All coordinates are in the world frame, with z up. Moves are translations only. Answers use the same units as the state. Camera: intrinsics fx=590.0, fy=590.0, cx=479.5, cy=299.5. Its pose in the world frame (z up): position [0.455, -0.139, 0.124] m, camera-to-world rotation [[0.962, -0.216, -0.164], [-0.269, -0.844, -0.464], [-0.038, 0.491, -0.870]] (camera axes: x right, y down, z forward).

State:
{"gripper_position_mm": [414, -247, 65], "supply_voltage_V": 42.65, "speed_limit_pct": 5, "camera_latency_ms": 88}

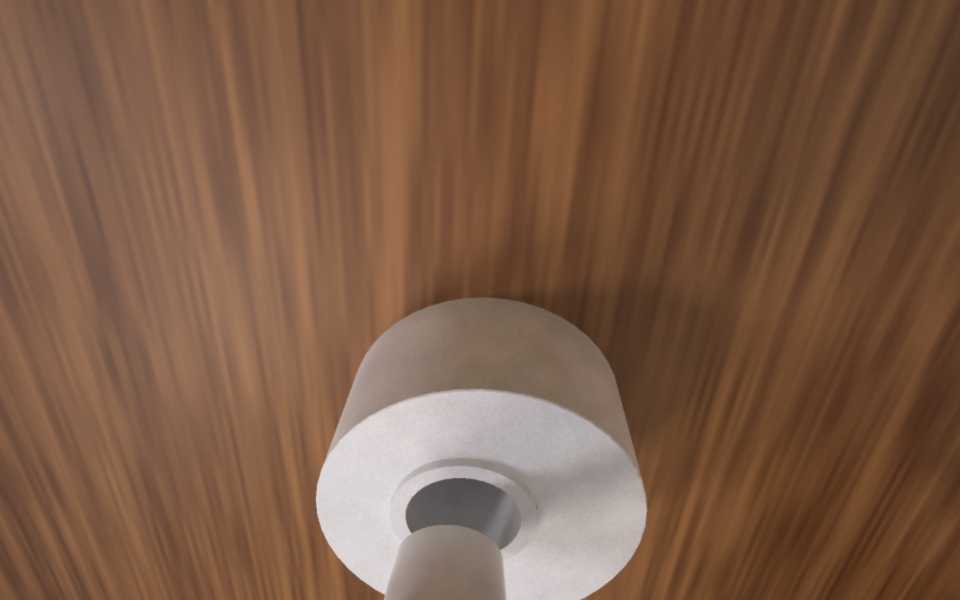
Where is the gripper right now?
[414, -247, 65]
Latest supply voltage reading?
42.65 V
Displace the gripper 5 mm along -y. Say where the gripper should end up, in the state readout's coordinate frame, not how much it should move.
[414, -252, 65]
